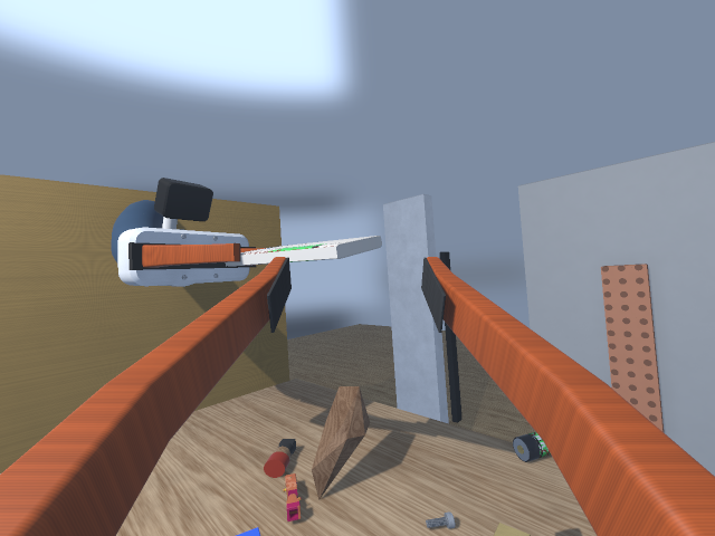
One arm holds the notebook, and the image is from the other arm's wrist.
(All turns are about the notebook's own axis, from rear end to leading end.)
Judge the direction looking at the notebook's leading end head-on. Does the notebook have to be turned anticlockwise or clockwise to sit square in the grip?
Clockwise
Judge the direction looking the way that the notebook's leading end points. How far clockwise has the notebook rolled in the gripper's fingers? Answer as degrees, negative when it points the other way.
9
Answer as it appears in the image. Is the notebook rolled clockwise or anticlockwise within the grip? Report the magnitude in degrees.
Anticlockwise, 9 deg
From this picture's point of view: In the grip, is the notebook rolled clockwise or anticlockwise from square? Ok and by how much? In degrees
Anticlockwise, 9 deg
